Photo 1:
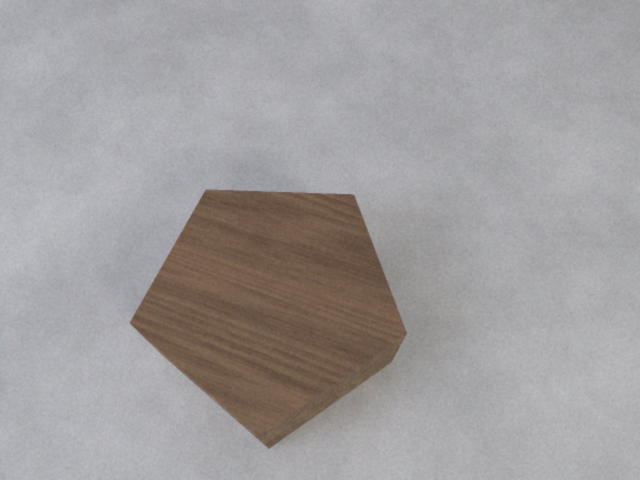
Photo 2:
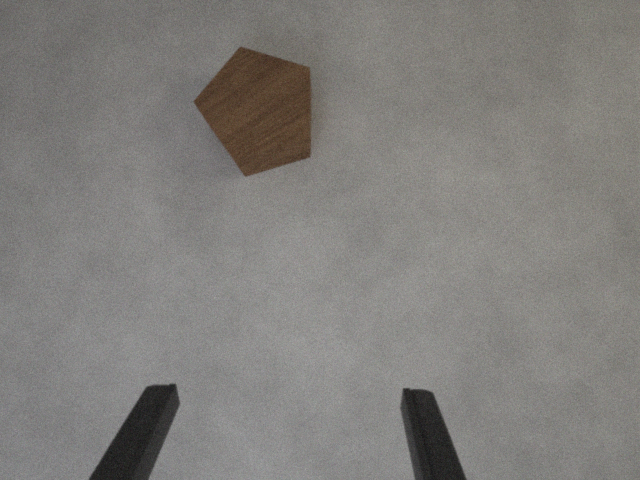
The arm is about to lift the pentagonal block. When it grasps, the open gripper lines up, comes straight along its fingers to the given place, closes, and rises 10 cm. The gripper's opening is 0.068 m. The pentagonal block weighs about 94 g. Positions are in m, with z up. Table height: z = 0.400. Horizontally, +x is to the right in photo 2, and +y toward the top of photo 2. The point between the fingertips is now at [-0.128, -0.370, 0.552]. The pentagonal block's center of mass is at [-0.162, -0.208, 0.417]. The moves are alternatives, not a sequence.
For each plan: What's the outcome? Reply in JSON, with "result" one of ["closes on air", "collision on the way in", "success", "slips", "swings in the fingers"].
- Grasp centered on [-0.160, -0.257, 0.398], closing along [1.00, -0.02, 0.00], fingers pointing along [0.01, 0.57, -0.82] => {"result": "collision on the way in"}
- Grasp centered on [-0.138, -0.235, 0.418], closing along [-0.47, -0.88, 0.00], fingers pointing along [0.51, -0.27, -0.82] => {"result": "collision on the way in"}
